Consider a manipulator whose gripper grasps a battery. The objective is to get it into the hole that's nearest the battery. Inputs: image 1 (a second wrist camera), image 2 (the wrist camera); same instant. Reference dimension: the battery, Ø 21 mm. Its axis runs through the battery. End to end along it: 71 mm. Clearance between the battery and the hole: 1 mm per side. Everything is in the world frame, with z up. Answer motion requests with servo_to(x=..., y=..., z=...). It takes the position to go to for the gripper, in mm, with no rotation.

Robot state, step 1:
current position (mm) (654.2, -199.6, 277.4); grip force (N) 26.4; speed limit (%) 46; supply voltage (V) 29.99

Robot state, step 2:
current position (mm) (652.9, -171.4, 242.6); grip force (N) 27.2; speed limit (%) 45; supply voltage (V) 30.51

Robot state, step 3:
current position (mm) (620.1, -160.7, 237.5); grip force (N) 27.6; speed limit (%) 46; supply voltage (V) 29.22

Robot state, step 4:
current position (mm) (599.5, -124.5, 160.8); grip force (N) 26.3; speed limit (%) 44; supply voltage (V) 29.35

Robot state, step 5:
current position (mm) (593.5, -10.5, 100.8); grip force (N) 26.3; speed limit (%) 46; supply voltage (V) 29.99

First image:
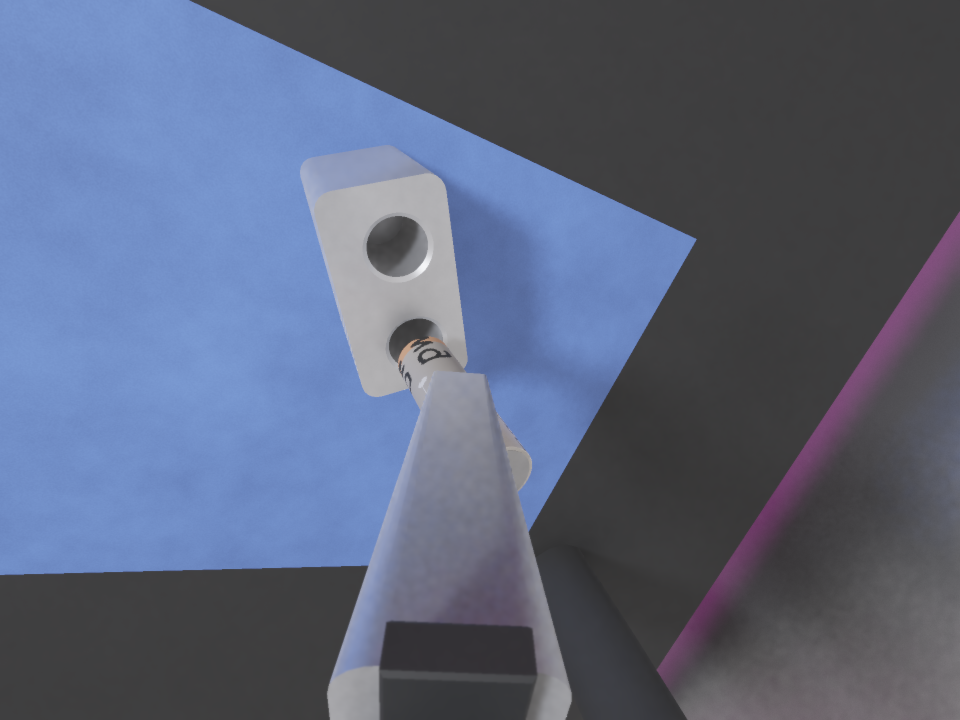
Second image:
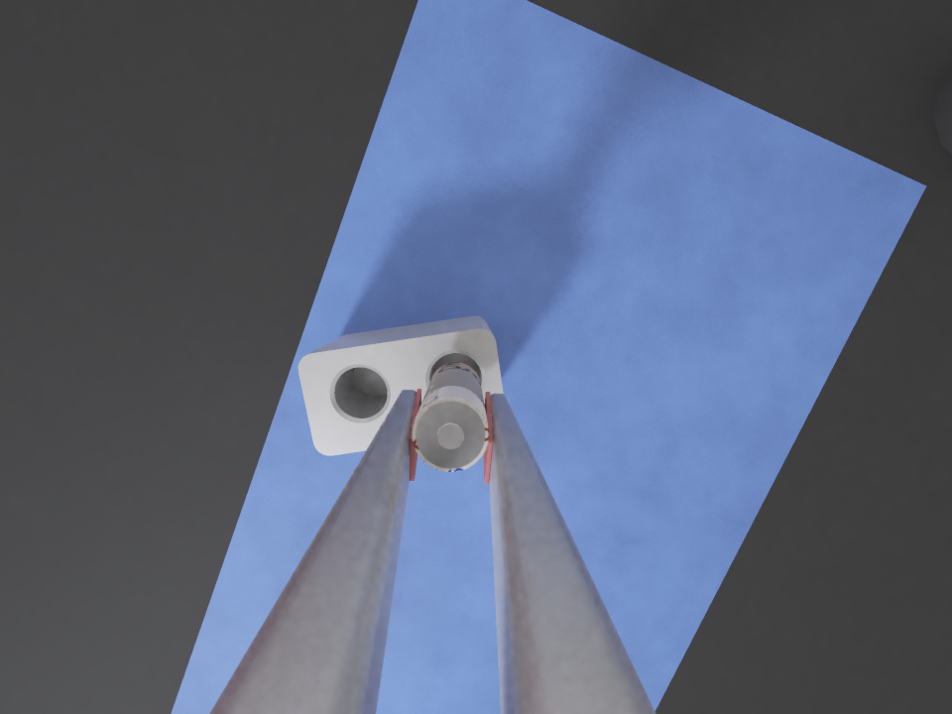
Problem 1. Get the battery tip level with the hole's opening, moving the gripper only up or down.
servo_to(x=593.5, y=-10.5, z=88.8)

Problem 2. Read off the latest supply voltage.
29.99 V
